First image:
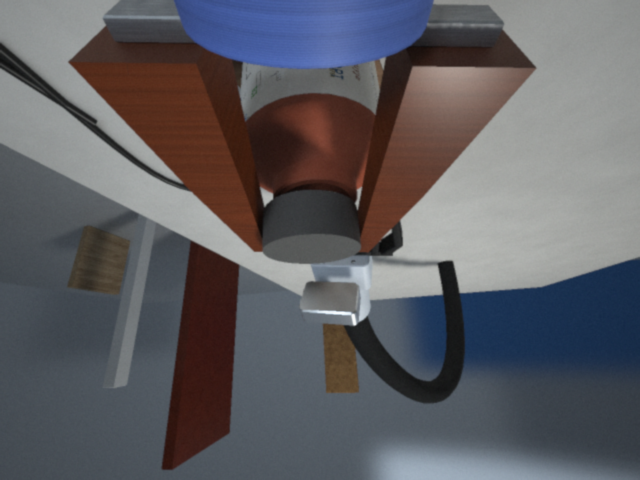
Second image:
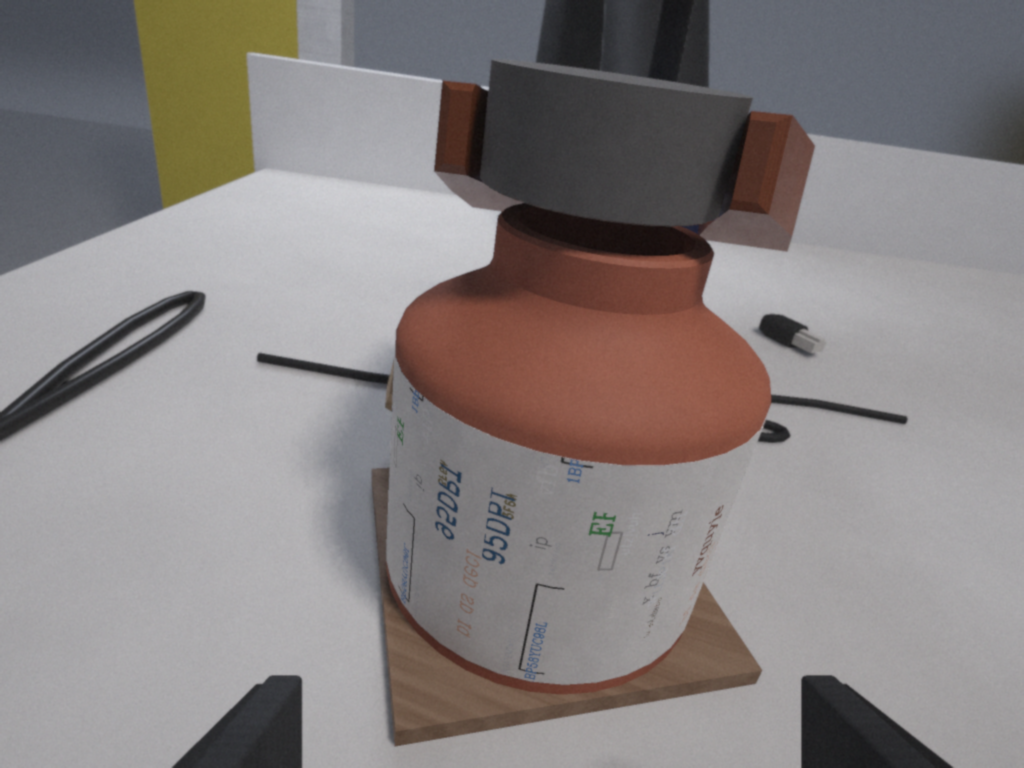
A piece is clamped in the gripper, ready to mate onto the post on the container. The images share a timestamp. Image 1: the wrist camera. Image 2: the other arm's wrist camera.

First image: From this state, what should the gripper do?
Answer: Shift the piece 3.2 mm to the right and 0.6 mm away from the viewer. Then guide it straight on.

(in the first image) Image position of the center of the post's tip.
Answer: x=315, y=202

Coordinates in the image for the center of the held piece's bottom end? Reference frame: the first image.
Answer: x=310, y=213

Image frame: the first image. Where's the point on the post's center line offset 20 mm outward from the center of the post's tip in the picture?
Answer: x=317, y=233

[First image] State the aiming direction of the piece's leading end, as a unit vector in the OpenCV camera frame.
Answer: [-0.05, -0.94, 0.33]

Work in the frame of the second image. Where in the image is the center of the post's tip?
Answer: x=605, y=227

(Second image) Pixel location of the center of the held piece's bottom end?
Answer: x=598, y=191

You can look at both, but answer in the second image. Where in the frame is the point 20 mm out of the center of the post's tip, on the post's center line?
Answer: x=624, y=135

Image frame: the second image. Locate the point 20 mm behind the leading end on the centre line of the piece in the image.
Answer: x=616, y=95

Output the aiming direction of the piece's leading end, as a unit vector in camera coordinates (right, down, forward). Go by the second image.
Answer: [-0.12, 0.86, 0.49]

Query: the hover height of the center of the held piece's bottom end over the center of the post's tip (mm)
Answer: 7.5 mm

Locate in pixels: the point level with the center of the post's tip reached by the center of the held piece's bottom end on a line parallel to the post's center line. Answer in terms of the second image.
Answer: x=592, y=224

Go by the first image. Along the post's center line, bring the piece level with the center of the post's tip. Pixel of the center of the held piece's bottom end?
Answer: x=310, y=201

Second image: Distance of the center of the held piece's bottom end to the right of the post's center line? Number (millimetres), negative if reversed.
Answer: -3.2

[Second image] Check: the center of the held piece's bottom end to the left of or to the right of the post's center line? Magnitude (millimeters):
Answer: left, 3.2 mm

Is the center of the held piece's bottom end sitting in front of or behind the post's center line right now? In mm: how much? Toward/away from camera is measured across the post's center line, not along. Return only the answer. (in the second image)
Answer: behind, 0.9 mm
